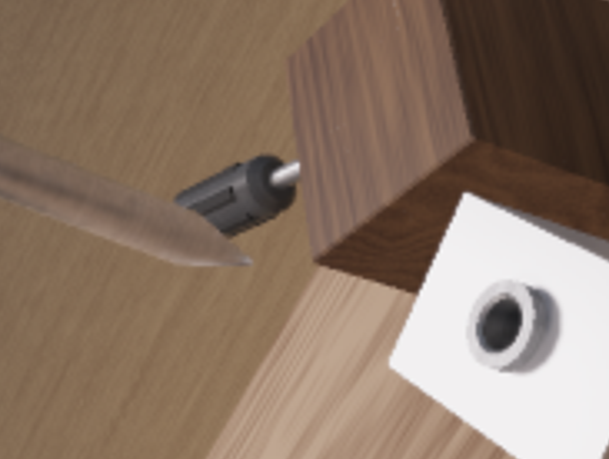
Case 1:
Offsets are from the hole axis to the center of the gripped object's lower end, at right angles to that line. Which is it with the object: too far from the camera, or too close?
Too close to the camera, 4.3 mm.
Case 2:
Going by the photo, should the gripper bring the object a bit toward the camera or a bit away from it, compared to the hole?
A bit away from the camera, 4.3 mm.
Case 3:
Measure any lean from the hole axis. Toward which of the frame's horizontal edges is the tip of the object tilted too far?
Toward the bottom edge
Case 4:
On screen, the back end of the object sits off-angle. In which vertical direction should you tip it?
Down
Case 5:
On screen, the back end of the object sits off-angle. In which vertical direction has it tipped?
Up
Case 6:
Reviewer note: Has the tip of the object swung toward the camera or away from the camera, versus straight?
The tip has swung 4° away from the camera.
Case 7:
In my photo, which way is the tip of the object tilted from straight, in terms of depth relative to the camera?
Away from the camera
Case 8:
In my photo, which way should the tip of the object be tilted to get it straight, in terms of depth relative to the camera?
Toward the camera
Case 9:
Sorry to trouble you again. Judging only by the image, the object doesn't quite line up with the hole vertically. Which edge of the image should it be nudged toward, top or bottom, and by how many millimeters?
Top, 1.6 mm
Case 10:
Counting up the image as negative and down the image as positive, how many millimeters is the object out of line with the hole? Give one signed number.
+1.6 mm
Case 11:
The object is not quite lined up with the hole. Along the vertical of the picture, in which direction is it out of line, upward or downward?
Downward
